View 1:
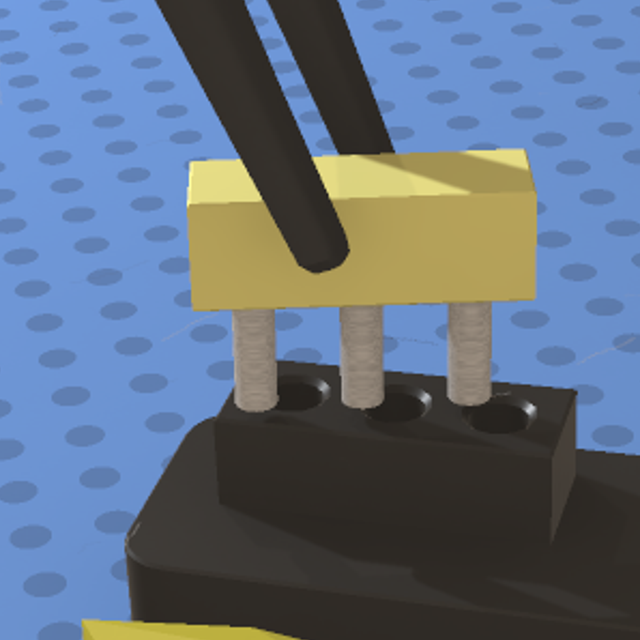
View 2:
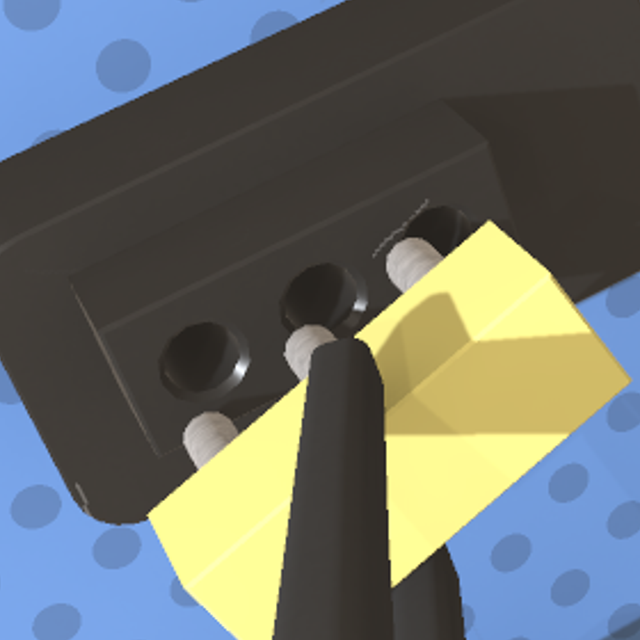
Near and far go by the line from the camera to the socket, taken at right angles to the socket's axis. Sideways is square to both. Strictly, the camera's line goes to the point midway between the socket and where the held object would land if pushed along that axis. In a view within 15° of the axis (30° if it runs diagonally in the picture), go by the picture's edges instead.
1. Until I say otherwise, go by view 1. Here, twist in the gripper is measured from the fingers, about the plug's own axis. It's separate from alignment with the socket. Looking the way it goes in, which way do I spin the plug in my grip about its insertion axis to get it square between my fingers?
Clockwise
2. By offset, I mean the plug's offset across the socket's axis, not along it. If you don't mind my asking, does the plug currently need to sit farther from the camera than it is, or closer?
farther
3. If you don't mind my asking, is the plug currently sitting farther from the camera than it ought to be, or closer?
closer
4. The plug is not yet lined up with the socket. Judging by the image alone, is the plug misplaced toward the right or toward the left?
Toward the left
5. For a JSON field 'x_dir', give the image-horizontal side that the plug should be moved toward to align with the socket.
right
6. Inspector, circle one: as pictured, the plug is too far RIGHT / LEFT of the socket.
Left
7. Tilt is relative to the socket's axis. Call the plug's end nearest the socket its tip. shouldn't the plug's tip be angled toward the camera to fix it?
no
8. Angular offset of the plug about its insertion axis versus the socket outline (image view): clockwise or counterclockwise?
counterclockwise
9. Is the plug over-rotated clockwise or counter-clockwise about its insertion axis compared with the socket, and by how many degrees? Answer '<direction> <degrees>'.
counter-clockwise 16
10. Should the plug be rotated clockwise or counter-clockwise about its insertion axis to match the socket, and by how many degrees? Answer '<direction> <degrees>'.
clockwise 16
